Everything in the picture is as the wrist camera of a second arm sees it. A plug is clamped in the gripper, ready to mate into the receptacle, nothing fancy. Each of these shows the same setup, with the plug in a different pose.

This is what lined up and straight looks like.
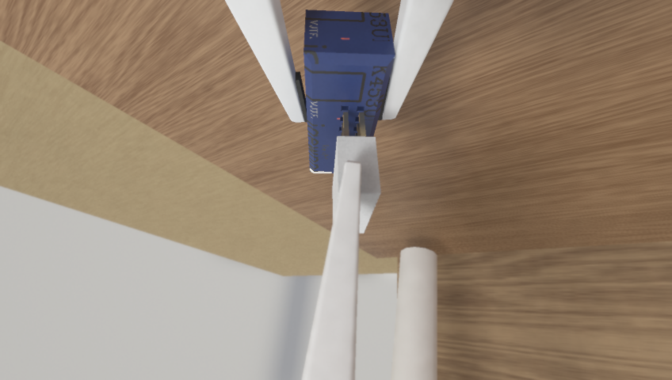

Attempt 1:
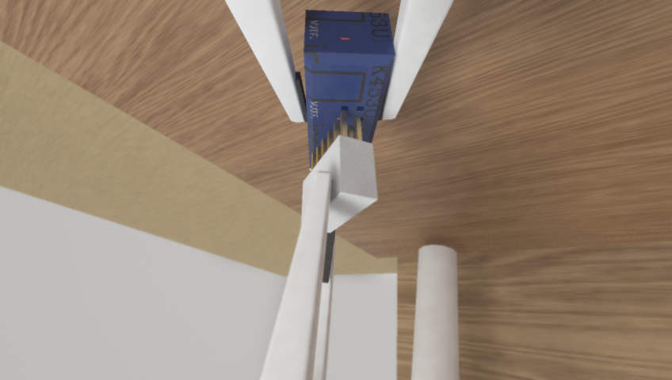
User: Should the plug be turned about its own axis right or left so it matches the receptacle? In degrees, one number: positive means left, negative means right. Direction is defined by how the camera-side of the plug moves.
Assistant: 22
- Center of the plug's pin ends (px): (333, 137)
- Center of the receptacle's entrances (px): (349, 134)
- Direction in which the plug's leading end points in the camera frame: [-0.02, -0.90, 0.44]

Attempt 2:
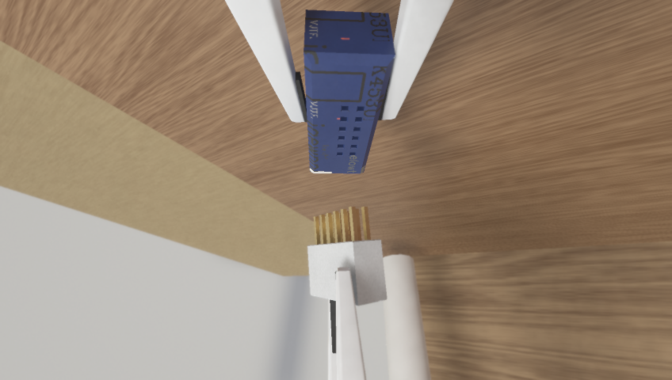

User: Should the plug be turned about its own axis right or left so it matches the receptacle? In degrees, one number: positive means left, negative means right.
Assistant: 28
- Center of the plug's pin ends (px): (338, 212)
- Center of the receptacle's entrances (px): (349, 134)
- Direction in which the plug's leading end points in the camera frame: [-0.08, -0.98, 0.19]

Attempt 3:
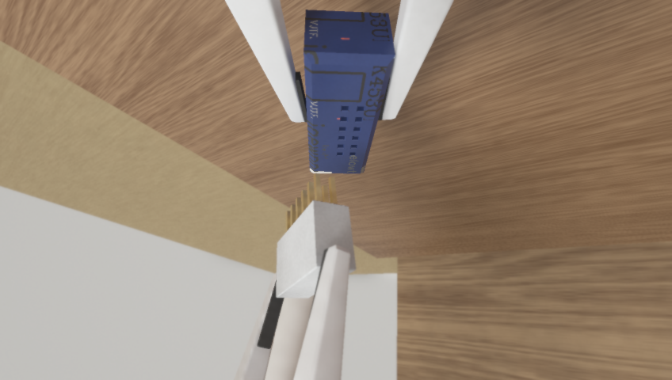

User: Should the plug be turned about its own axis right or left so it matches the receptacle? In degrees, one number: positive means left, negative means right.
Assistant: 25
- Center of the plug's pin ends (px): (308, 196)
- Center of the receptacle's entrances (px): (349, 134)
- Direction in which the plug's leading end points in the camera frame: [-0.09, -0.85, 0.53]

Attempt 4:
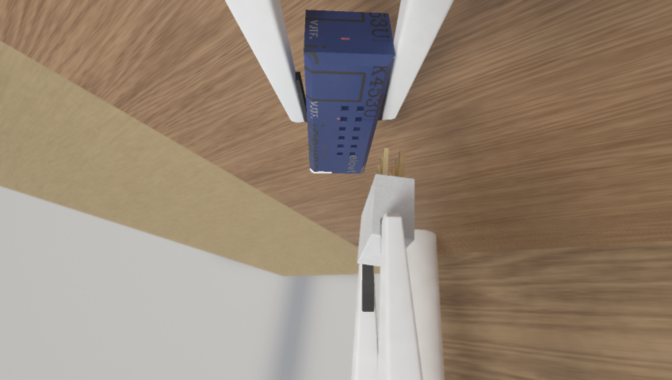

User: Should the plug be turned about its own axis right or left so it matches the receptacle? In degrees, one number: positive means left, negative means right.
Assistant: 0
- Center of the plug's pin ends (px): (385, 171)
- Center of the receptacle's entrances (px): (349, 134)
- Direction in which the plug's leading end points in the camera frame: [0.12, -0.88, 0.46]

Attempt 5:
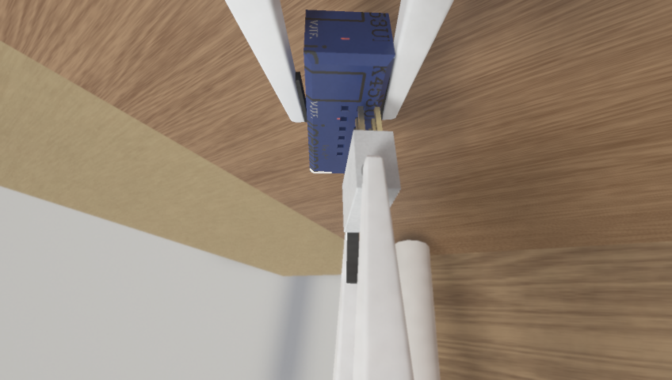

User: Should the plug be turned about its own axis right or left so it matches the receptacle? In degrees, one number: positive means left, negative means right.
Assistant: 1
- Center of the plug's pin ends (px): (362, 134)
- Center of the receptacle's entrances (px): (349, 134)
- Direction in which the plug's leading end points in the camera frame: [-0.02, -0.88, 0.47]

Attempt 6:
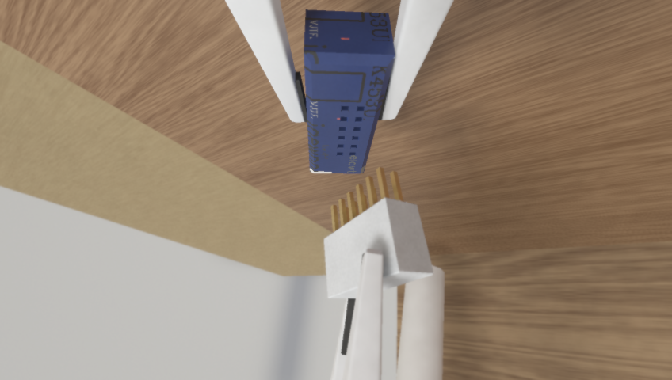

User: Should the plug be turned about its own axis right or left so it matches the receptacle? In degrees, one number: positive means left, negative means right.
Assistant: 28
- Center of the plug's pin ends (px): (361, 190)
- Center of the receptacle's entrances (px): (349, 134)
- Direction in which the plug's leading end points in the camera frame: [-0.08, -0.87, 0.48]

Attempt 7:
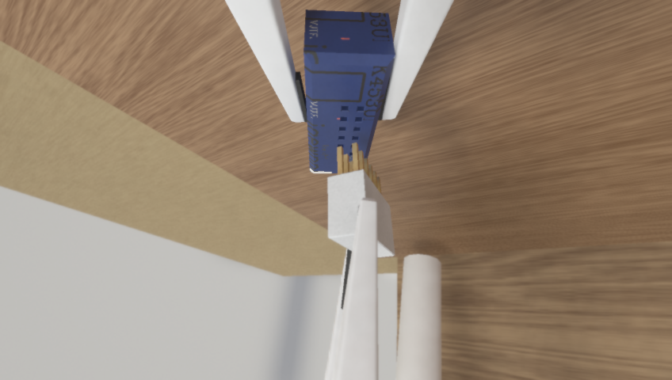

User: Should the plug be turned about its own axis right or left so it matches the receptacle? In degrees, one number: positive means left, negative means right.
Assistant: -26
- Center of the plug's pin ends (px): (360, 164)
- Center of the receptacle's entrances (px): (349, 134)
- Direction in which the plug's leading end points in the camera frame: [-0.02, -0.91, 0.42]
